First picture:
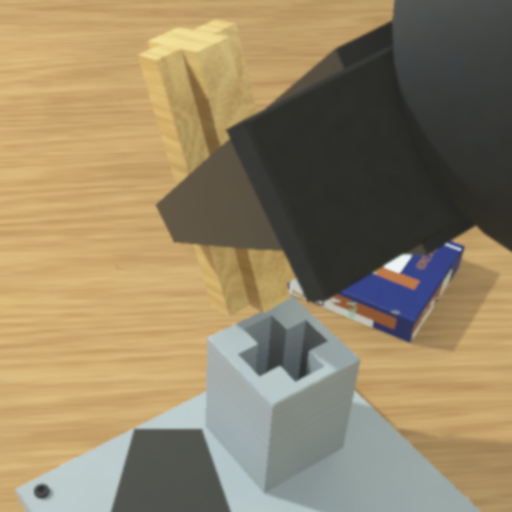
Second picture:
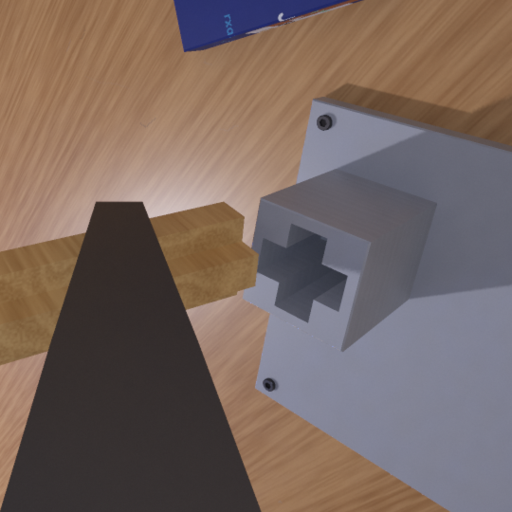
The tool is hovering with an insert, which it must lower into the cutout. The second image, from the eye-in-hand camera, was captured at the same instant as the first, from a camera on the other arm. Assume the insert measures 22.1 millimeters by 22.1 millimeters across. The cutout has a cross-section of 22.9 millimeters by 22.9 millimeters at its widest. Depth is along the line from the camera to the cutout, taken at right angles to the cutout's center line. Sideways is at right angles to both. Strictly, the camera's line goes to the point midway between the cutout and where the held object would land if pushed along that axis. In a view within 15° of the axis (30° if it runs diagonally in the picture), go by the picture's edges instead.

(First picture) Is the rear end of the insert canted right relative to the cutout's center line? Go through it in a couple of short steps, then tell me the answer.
Tip at [253, 292]
50 mm back along its center line: [207, 118]
If it were straight, that would be at [264, 133]
The difference has a component of 59.4 px left
At about 4.24 px/mm, that's 59.4 / 4.24 = 14.0 mm
Its rear end leans asin(14.0 / 50) = 16° that way, so its tip points right
=> no

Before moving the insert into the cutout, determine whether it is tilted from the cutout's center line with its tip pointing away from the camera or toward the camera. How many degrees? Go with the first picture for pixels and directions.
11° toward

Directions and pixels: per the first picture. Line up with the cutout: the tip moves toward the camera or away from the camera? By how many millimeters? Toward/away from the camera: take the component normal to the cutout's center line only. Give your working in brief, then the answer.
The first picture: tip at [253, 292], cutout at [283, 347]
The second picture: tip at [230, 248], cutout at [299, 273]
Let g be the gap along the axis, d the offset away from the first picture's camera, and s the offset to the right in the first picture
s ≈ -9.2 mm
In the first picture it looks 14.0 mm out along the axis: 0.69 g + 0.72 d + 0.02 s = 14.0
In the second picture it looks -13.5 mm across the axis (down is positive): -1.0 d = -13.5
Solving: g = 6.5 mm, d = 13.5 mm
=> 13.5 mm toward

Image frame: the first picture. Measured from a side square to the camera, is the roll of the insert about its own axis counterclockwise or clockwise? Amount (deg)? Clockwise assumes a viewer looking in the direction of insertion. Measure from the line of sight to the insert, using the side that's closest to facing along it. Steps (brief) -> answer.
Across its tip, its midline runs from [220, 311] to [285, 273]
Square to the camera, that would run from [213, 302] to [293, 281]
So it's rolled about 28° counterclockwise
=> 28° counterclockwise

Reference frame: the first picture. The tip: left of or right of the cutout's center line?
left

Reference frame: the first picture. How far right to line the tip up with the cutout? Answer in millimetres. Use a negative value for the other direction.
9.2
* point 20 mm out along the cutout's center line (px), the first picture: [289, 292]
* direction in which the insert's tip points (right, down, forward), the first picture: [0.26, 0.79, 0.56]
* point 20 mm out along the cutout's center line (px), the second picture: [251, 301]
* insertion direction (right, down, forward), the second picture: [0.70, -0.21, 0.68]
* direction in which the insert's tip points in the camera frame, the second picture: [0.90, -0.18, 0.40]
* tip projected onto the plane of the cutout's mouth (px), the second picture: [245, 241]
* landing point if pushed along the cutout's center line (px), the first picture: [252, 309]
